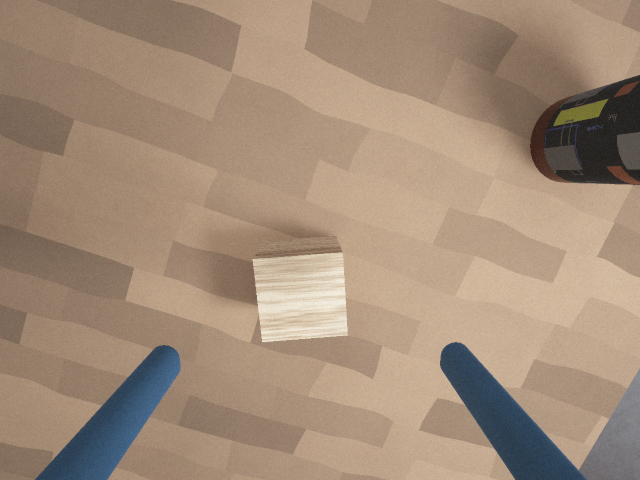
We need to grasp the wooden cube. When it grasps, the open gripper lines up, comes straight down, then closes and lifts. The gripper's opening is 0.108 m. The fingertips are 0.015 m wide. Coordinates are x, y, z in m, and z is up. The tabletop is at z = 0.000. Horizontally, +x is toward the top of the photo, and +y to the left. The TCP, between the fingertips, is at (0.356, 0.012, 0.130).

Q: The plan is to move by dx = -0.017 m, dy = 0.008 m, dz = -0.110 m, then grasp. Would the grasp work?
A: Yes.

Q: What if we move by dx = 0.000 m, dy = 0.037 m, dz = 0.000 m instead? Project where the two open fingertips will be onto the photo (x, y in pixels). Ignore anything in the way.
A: (91, 361) and (351, 358)

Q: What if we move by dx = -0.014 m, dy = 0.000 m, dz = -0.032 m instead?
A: (208, 350) and (413, 348)

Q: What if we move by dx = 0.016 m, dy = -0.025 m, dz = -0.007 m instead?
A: (243, 315) and (490, 313)
